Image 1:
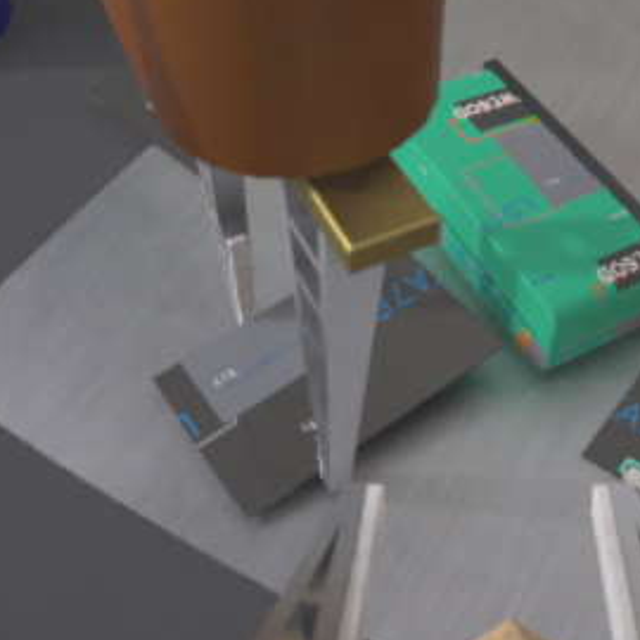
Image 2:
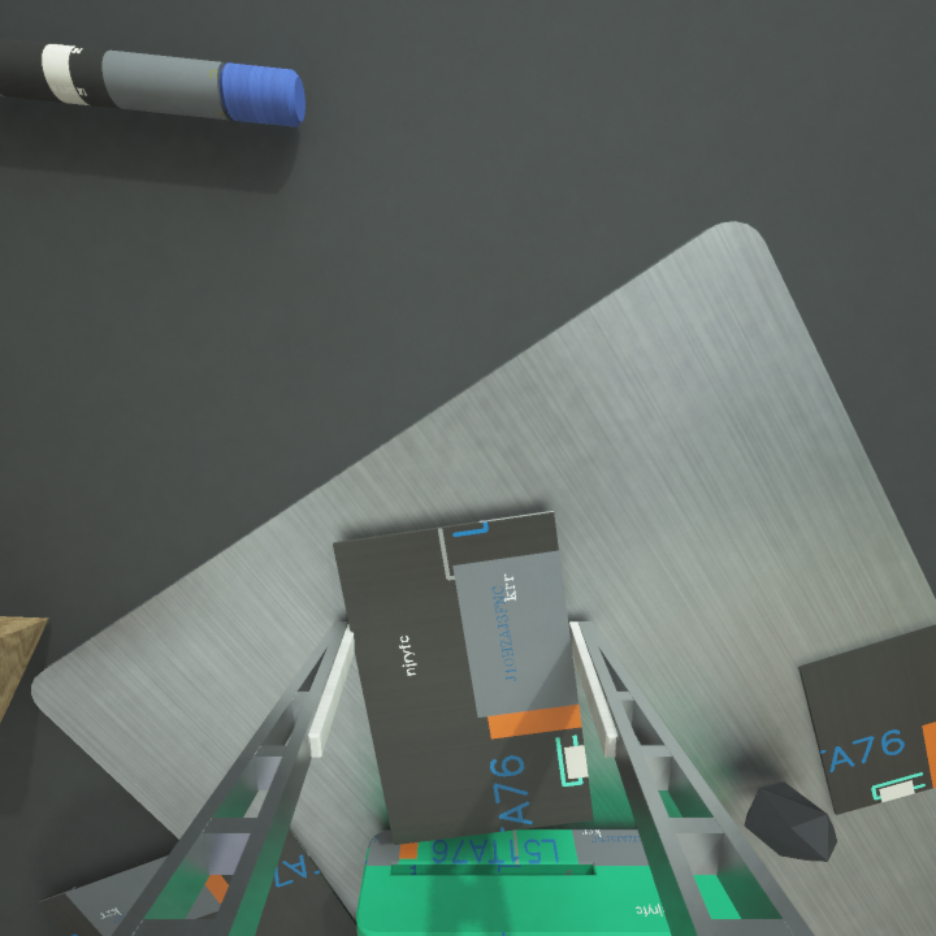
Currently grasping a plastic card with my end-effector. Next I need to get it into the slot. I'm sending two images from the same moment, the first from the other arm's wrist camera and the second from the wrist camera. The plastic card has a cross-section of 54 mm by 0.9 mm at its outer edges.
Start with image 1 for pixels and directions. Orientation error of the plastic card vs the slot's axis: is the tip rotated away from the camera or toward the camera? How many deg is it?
0°
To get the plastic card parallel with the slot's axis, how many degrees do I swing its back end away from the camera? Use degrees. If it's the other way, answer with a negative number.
0
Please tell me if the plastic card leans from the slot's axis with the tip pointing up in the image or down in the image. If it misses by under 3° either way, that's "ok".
Up
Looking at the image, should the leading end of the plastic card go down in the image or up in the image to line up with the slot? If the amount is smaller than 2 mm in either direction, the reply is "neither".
neither
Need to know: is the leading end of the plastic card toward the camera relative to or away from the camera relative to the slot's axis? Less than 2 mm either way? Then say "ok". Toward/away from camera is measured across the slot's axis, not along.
ok
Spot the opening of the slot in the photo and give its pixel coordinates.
[483, 272]
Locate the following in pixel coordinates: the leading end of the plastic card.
[445, 287]
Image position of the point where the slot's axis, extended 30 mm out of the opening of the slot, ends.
[394, 307]
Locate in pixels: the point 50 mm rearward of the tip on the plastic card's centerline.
[304, 377]
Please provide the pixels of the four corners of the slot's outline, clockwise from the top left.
[438, 211], [534, 333], [533, 339], [437, 217]
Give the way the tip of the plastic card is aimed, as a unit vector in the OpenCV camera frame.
[0.77, -0.47, 0.44]
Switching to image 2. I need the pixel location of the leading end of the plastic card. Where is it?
[493, 832]
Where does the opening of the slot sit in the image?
[492, 868]
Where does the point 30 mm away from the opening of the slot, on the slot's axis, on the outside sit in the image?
[494, 781]
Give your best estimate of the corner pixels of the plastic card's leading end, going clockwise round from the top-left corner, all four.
[399, 842], [588, 818], [588, 821], [399, 845]
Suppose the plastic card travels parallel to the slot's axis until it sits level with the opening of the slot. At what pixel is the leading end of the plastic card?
[492, 868]
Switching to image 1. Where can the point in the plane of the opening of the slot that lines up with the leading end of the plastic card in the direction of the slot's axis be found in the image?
[483, 272]
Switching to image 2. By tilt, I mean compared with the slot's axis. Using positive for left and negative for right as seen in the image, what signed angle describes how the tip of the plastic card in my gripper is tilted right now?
-9°
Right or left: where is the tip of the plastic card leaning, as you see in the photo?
right
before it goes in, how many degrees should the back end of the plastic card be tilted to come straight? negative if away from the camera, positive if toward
+6°
